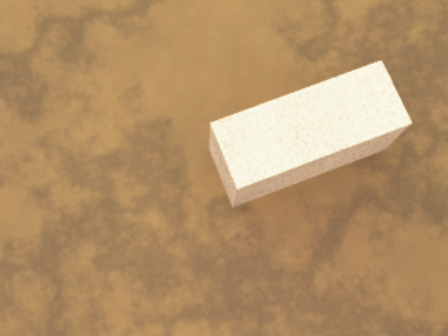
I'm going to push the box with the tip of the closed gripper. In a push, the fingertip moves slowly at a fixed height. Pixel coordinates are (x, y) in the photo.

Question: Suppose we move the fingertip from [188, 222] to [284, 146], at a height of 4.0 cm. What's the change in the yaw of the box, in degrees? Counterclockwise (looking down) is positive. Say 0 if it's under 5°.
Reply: 0
